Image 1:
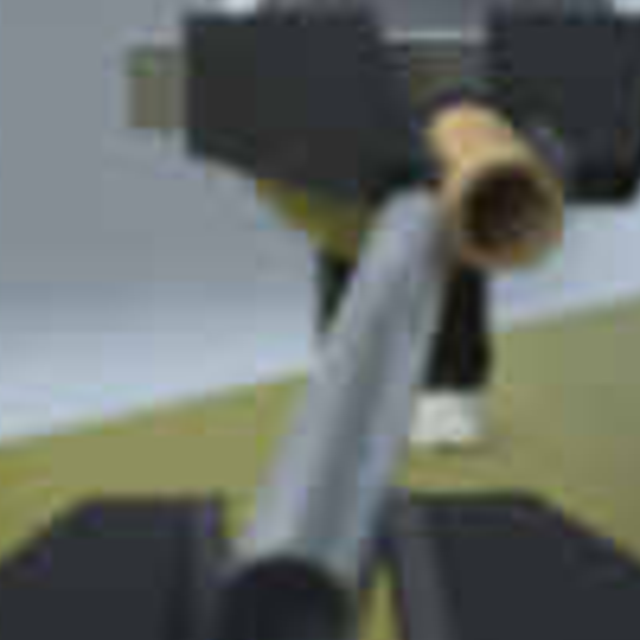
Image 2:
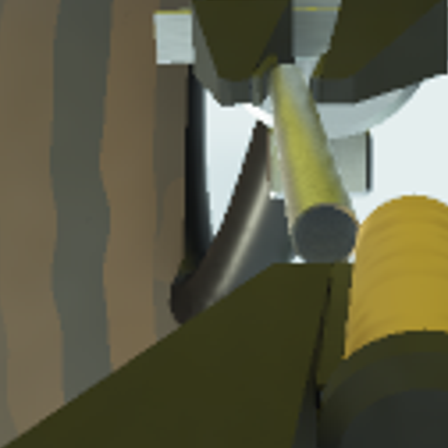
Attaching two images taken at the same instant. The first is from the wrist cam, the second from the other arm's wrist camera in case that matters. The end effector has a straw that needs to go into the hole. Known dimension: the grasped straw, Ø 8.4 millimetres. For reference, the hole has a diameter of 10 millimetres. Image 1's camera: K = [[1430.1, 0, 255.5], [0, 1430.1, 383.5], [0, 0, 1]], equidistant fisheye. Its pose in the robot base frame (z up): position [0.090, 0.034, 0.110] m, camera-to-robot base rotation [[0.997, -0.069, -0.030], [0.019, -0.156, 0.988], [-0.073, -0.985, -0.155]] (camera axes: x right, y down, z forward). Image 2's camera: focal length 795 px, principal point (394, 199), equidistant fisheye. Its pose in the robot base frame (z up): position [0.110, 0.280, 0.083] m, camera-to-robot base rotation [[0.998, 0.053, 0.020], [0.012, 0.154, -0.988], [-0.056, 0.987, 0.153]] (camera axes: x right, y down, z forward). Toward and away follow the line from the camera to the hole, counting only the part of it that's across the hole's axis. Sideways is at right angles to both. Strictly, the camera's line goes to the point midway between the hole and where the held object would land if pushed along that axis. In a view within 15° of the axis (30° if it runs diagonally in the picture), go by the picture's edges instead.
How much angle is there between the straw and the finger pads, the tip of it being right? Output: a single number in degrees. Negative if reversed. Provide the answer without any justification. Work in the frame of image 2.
11
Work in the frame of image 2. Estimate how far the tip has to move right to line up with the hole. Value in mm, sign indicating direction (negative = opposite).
10.2
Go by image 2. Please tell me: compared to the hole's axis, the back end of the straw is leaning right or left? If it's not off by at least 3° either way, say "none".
left
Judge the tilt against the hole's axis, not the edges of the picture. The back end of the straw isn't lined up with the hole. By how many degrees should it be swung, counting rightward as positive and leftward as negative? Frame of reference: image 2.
+11°
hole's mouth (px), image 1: (507, 215)
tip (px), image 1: (416, 227)
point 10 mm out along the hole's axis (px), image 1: (523, 240)
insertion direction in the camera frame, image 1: [0.00, -0.36, 0.93]
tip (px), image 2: (326, 235)
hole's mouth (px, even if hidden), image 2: (413, 247)
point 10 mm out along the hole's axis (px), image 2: (411, 214)
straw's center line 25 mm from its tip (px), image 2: (308, 168)
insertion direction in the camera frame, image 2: [0.00, 0.36, -0.93]
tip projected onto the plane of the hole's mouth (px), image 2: (325, 239)
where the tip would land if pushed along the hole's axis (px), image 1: (415, 225)
